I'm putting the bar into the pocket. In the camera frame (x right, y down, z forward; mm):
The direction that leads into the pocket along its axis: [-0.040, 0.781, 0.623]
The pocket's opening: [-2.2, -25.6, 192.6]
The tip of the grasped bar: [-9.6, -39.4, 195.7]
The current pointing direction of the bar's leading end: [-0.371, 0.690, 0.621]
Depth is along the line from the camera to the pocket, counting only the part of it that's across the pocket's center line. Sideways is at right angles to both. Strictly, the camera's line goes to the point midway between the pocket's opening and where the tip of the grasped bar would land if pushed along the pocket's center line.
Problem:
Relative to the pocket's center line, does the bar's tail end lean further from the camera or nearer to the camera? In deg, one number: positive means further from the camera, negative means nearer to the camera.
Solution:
-4

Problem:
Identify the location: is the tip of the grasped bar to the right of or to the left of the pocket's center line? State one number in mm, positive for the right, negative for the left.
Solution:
-7.6

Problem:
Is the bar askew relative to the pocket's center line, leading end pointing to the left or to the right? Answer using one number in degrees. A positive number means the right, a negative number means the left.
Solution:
-19

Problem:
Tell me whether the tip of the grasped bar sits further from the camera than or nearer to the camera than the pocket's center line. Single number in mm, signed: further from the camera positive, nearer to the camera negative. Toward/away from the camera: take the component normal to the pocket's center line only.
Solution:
11.1
